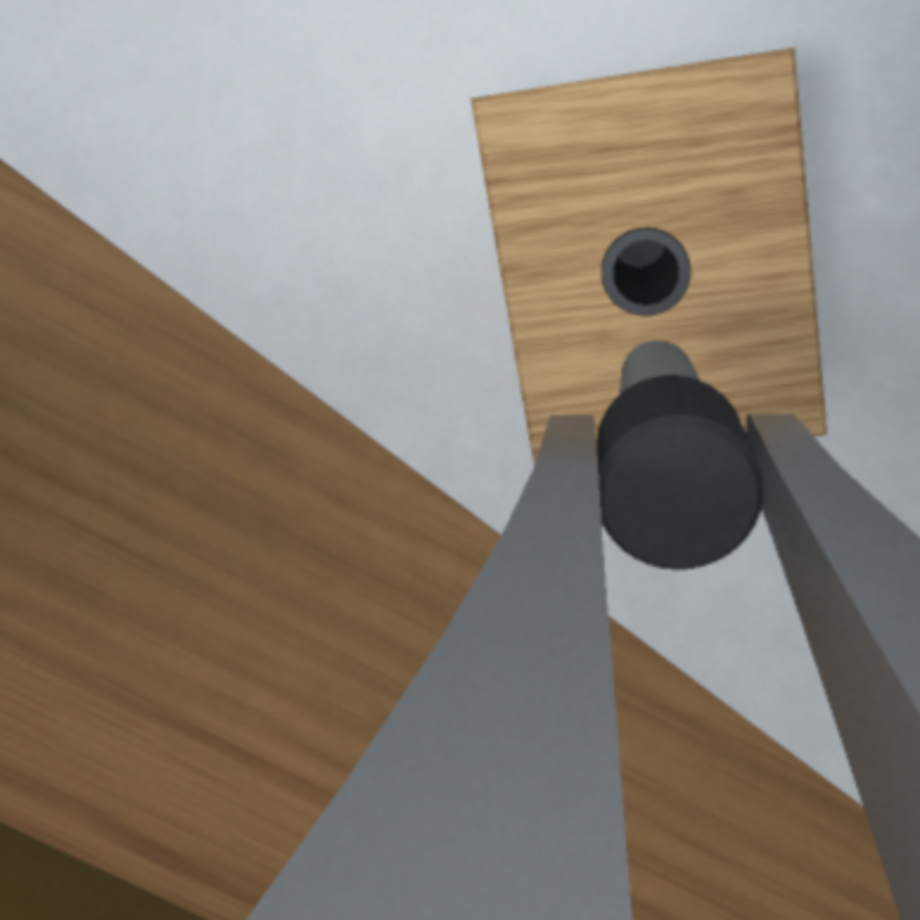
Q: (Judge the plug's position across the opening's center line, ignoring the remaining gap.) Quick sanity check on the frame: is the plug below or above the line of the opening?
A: Below
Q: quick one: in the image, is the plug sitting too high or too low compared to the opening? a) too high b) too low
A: b
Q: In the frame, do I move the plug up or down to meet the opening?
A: up
